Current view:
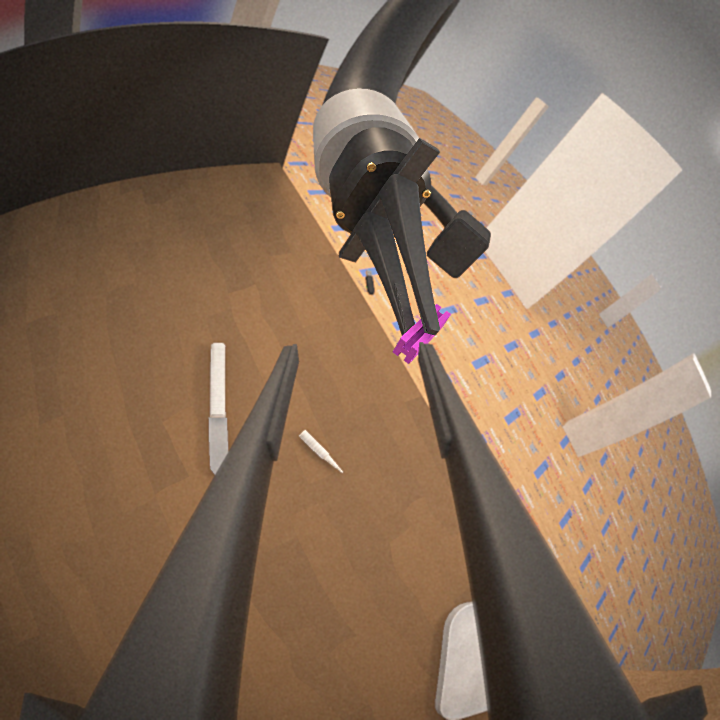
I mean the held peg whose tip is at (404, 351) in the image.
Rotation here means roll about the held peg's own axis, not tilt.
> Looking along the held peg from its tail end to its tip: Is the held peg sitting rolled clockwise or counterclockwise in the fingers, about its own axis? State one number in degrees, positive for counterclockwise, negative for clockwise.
-13
